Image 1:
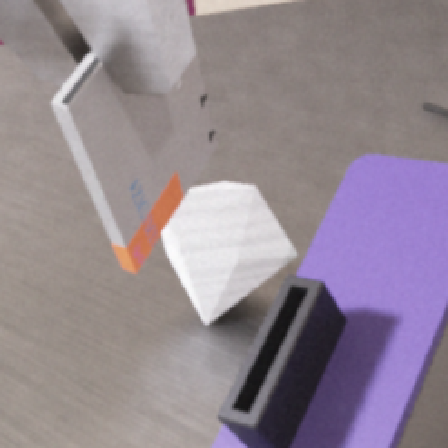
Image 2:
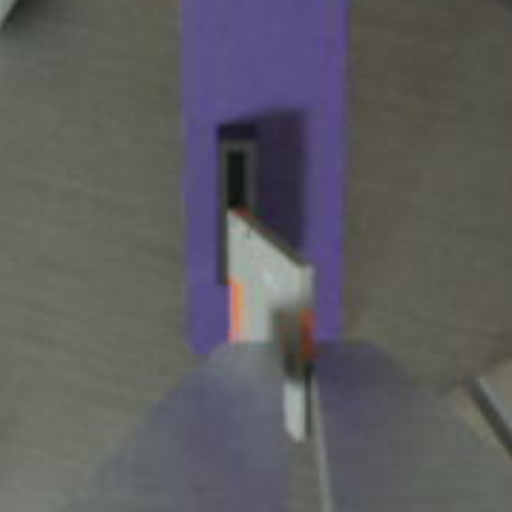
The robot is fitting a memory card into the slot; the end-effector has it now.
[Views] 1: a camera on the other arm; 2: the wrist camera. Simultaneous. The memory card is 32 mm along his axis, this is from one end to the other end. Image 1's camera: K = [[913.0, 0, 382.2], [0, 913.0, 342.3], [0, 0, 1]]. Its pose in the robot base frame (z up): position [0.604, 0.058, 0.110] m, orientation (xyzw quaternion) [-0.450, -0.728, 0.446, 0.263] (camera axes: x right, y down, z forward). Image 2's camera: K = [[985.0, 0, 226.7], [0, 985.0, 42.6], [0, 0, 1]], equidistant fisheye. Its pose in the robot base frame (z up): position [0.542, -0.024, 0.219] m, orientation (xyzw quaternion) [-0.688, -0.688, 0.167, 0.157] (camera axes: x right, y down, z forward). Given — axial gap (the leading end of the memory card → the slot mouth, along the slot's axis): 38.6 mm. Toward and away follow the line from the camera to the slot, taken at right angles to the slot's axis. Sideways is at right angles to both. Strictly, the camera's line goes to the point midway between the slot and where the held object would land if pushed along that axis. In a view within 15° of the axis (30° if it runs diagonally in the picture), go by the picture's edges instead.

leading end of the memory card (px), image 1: (172, 205)
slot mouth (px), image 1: (271, 347)
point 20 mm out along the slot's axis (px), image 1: (223, 285)
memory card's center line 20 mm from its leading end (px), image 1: (141, 105)
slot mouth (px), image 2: (236, 215)
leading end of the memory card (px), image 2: (235, 283)
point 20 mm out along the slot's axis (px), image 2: (236, 250)
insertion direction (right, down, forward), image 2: [0.01, -0.14, 0.99]
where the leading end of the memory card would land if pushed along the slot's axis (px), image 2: (236, 207)
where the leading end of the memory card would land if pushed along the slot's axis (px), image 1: (274, 339)

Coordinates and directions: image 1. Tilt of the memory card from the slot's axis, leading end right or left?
left

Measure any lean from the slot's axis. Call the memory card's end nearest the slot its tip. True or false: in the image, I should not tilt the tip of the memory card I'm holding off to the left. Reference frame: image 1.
True

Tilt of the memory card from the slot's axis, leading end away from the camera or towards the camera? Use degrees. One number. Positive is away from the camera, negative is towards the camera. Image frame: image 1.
+11

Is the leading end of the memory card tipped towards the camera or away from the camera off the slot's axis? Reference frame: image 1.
away

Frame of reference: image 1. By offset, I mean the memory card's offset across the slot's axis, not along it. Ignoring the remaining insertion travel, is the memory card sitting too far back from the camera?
Yes.

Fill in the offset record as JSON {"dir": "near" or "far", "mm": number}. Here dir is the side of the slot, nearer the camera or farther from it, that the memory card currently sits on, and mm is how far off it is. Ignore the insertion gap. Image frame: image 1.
{"dir": "far", "mm": 1}

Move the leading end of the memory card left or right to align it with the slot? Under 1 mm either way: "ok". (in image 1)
left

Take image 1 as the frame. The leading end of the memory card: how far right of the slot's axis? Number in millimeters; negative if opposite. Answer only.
+1
